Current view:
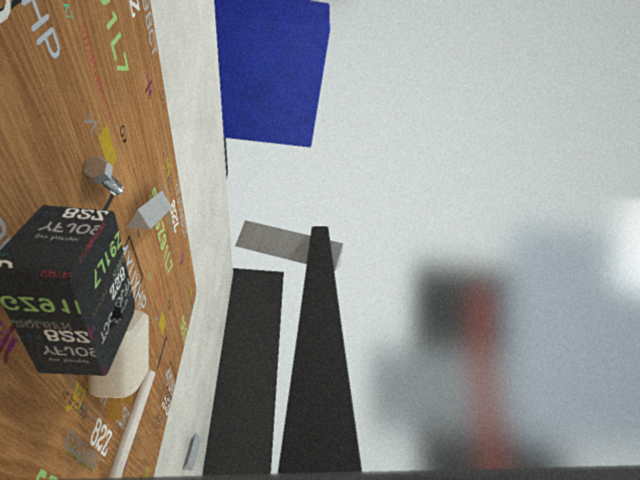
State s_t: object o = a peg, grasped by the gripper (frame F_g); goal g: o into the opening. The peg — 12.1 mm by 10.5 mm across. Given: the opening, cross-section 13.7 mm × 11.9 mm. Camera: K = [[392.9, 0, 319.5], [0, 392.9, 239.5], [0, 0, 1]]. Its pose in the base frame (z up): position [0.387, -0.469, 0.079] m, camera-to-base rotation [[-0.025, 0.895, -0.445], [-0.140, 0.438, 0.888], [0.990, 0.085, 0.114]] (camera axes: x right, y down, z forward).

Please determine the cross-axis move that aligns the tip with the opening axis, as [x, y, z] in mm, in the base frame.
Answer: [35.7, 3.5, 0.0]
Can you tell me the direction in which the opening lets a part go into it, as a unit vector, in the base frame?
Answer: [0.00, 0.00, -1.00]
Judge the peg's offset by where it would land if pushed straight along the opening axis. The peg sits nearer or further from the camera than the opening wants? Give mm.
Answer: Further, 9.1 mm.
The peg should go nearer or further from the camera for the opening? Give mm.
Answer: Nearer, 9.1 mm.
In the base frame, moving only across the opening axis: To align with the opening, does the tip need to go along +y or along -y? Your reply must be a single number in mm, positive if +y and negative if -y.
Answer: 3.5
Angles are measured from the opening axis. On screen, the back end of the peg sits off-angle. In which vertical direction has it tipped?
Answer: Down
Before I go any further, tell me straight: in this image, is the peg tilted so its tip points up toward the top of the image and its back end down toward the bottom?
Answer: Yes
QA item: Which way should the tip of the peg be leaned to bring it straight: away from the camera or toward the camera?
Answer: The tip should be leaned 18° toward the camera.
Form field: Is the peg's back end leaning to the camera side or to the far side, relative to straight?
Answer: The back end leans 18° to the camera side.
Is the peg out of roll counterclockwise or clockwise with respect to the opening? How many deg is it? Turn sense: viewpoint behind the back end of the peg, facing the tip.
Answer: counterclockwise, 2°
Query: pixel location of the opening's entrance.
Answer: (116, 314)
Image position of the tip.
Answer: (242, 236)
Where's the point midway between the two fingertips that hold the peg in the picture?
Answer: (319, 243)
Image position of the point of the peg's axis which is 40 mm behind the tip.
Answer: (333, 258)
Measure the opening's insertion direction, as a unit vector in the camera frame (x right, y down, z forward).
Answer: [-0.99, -0.08, -0.11]
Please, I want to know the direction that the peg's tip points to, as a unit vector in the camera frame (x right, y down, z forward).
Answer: [-0.95, -0.23, 0.21]
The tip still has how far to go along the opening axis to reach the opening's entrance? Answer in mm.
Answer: 43.1 mm
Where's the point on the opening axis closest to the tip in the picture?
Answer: (232, 321)
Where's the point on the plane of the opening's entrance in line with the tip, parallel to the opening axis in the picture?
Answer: (135, 227)
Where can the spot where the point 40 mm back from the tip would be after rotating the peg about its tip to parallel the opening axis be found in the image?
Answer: (335, 244)
